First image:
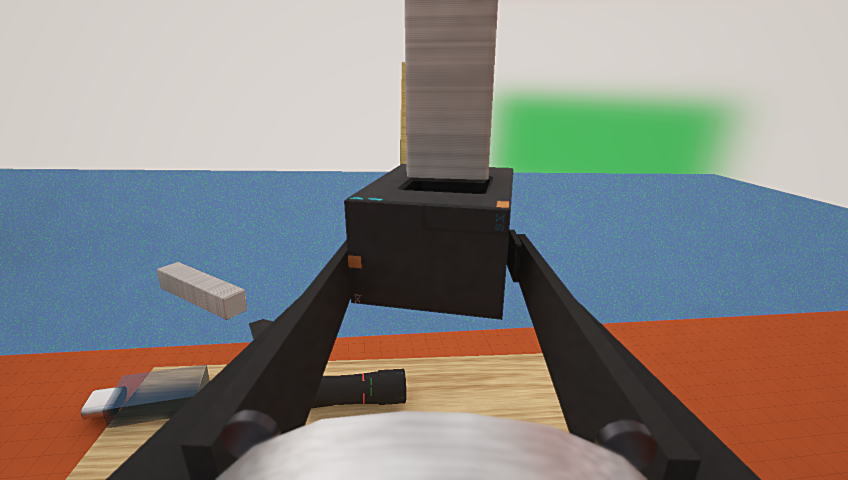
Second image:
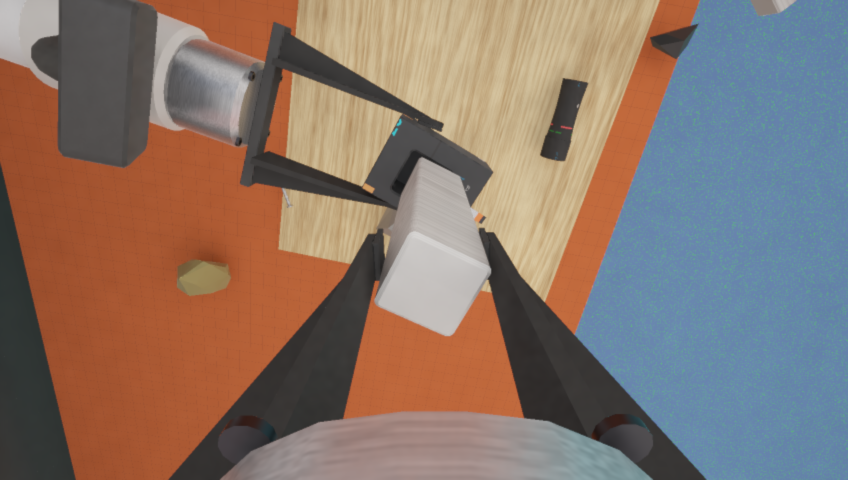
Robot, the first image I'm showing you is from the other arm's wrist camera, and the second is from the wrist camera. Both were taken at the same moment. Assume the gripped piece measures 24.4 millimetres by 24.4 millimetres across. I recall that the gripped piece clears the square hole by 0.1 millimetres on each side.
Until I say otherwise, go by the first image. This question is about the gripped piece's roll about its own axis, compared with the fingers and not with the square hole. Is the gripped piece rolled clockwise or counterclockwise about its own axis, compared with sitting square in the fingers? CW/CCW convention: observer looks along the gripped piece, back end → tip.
Clockwise
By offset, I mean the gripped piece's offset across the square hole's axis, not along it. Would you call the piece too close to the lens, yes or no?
No
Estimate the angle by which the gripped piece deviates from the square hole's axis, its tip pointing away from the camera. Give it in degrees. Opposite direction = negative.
0
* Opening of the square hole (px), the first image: (448, 182)
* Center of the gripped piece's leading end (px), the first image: (450, 174)
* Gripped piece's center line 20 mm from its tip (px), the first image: (451, 109)
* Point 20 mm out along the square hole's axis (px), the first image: (449, 115)
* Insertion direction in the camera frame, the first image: [0.00, 0.94, 0.35]
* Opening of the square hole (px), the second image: (421, 181)
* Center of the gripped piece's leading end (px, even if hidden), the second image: (430, 186)
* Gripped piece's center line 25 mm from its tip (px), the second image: (430, 199)
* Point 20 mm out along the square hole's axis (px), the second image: (420, 190)
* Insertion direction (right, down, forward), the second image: [0.01, -0.36, 0.93]
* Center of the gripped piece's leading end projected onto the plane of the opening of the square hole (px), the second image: (430, 186)
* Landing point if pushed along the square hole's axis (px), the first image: (450, 178)
